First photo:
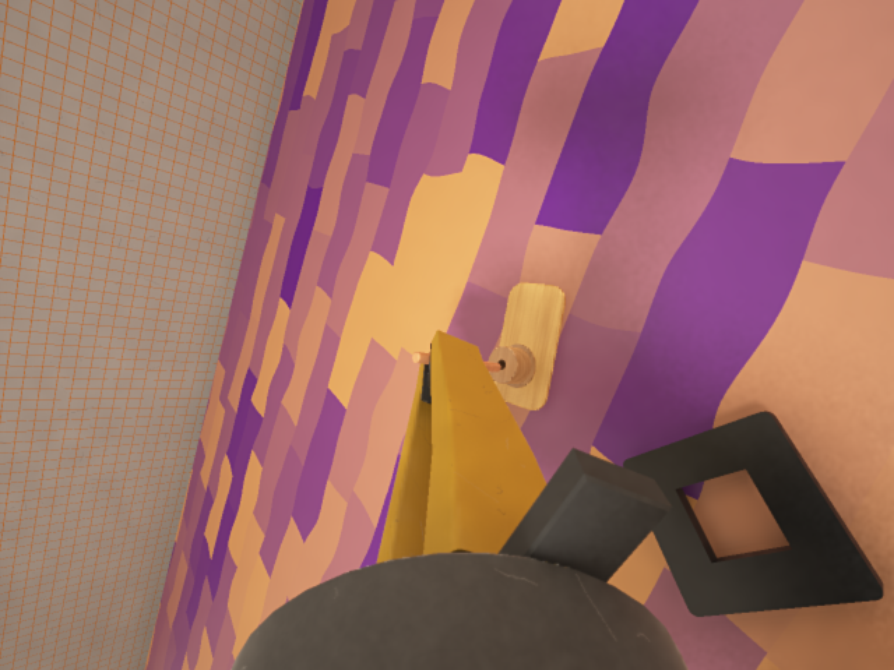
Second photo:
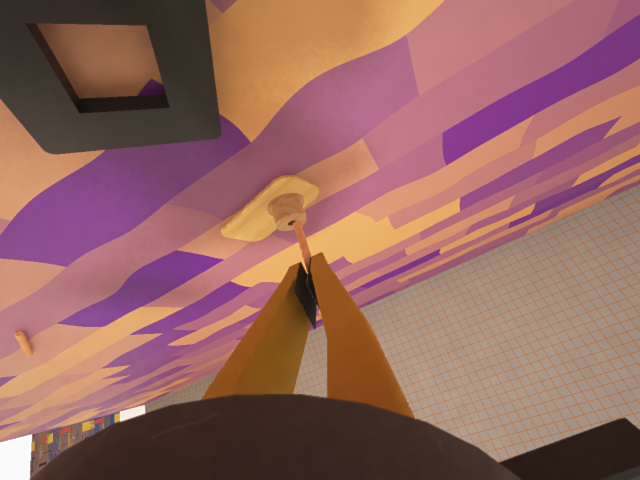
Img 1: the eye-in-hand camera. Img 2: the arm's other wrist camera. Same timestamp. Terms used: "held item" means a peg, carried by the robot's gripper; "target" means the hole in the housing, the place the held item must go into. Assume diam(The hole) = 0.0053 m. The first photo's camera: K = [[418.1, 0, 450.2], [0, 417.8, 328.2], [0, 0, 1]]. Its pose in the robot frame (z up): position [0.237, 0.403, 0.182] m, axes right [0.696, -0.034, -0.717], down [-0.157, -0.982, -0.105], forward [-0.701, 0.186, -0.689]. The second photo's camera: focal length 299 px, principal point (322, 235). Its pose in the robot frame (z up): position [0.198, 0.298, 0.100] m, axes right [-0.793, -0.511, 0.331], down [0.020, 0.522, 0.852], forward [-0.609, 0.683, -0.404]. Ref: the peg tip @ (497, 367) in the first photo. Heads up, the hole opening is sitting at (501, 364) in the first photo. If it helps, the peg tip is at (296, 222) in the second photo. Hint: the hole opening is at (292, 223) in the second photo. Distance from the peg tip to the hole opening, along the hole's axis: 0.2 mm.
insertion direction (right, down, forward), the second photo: [-0.33, -0.85, 0.40]
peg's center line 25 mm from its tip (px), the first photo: (464, 363)
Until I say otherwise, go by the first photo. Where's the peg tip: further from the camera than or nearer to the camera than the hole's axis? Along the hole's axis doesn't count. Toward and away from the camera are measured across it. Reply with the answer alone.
further
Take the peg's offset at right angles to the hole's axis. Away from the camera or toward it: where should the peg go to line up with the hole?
Toward it
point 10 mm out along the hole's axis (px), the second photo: (297, 237)
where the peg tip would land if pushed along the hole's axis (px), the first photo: (498, 367)
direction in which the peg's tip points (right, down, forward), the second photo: [-0.29, -0.87, 0.40]
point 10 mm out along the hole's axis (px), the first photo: (488, 363)
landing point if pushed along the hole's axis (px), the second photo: (296, 221)
